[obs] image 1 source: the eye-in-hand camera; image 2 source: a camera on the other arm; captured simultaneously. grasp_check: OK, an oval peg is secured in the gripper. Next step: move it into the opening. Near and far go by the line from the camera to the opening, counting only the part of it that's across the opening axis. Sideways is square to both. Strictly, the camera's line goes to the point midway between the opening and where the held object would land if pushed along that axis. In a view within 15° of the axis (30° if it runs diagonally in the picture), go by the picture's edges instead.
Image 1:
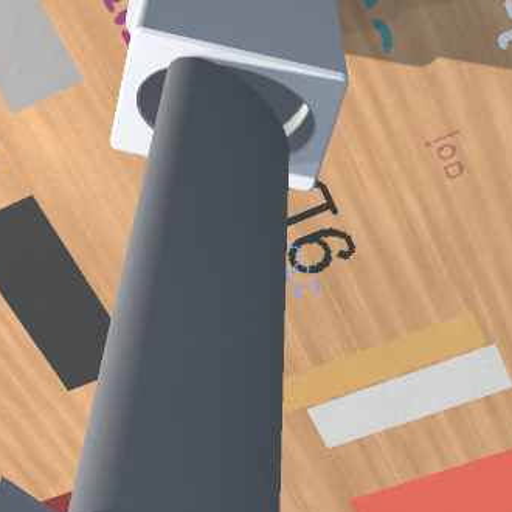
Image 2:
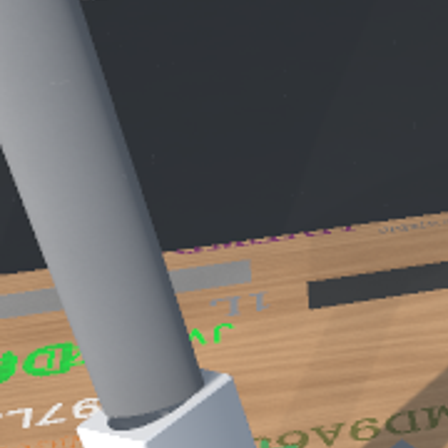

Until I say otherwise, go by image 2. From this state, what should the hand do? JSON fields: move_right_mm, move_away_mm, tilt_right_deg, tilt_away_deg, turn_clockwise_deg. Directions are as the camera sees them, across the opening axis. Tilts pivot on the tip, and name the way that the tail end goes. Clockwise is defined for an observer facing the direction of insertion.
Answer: {"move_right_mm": -0.1, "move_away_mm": -0.3, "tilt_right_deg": -1, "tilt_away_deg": 3, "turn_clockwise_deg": -31}

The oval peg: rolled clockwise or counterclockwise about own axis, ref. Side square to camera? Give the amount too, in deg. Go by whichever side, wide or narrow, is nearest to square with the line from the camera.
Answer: counterclockwise, 9°

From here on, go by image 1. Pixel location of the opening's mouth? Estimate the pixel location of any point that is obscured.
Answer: (226, 114)

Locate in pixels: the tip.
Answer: (228, 114)

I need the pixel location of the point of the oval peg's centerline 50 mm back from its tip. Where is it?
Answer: (194, 402)

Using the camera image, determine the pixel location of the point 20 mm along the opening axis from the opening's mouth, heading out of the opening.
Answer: (221, 198)

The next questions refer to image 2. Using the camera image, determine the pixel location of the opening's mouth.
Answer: (155, 400)

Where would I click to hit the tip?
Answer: (155, 397)

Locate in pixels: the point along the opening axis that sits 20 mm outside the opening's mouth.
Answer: (119, 303)

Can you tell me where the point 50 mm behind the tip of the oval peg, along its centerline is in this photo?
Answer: (64, 143)

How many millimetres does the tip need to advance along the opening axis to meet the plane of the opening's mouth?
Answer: 0.4 mm

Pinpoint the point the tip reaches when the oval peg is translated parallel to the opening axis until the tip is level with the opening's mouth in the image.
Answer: (155, 399)

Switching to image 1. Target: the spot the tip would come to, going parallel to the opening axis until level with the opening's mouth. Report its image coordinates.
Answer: (228, 113)
